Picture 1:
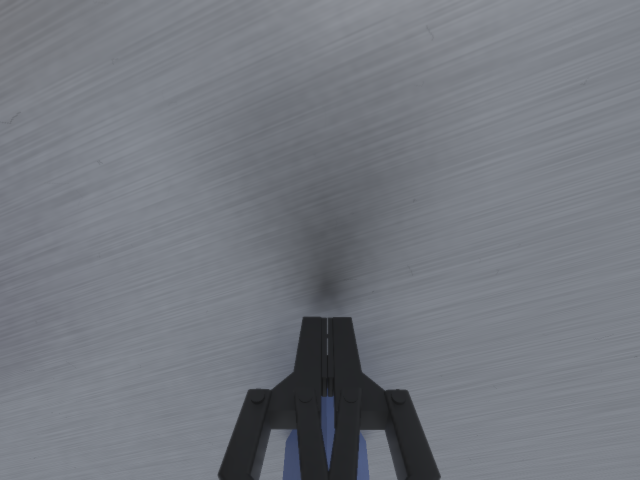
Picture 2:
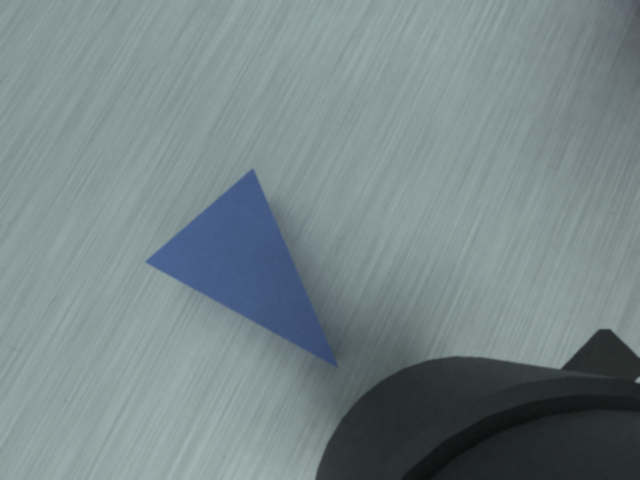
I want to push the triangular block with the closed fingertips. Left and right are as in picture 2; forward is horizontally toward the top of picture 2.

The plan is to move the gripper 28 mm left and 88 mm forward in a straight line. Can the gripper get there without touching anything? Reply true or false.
false
